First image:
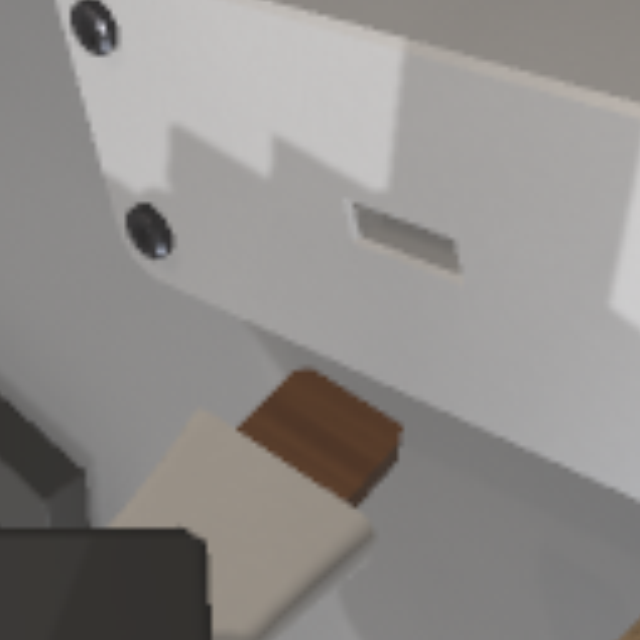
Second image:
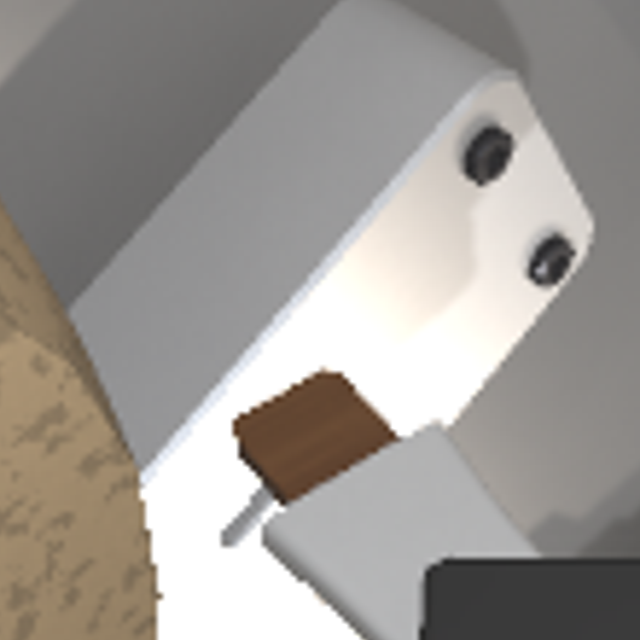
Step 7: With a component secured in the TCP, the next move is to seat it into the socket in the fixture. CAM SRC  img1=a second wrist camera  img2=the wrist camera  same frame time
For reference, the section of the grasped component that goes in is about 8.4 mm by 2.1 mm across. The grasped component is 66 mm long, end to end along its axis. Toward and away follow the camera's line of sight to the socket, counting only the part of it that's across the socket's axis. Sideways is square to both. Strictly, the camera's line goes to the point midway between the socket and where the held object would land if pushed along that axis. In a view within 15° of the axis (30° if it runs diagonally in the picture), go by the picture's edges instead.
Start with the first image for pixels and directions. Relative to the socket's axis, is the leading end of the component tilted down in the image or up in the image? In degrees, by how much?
Up, 7°

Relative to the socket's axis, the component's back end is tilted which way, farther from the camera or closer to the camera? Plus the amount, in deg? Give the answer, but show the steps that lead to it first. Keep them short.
Leading end at [354, 405]
10 mm back along its center line: [265, 501]
If it were straight, that would be at [244, 491]
The difference has a component of 9.0 px closer to the camera
At about 7.19 px/mm, that's 9.0 / 7.19 = 1.3 mm
Its back end leans asin(1.3 / 10) = 7° that way, so its leading end points farther from the camera
=> Closer, 7°

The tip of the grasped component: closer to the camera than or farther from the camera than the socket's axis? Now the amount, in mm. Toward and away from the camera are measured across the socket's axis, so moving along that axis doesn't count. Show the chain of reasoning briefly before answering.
The first image: leading end at [354, 405], socket at [402, 241]
The second image: leading end at [278, 401], socket at [268, 494]
Let g be the gap along the axis, d the offset away from the first image's camera, and s the offset downward in the first image
s ≈ 6.2 mm
In the first image it looks 8.7 mm out along the axis: 0.84 g + 0.55 d - 0.01 s = 8.7
In the second image it looks -3.2 mm out along the axis: 0.87 g - 0.31 d - 0.39 s = -3.2
Solving: g = 3.1 mm, d = 11.2 mm
=> Farther, 11.2 mm

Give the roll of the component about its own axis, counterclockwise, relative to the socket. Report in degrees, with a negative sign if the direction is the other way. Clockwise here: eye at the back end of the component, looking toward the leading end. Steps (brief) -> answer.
Across its leading end, its midline runs from [309, 376] to [401, 434]
Matched to the socket, that would run from [310, 392] to [400, 418]
So it's rolled about 22° clockwise
=> -22
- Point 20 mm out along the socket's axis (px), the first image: [166, 414]
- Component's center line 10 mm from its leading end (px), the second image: [370, 504]
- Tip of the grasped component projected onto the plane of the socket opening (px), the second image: [246, 376]
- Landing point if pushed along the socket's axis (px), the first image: [387, 379]
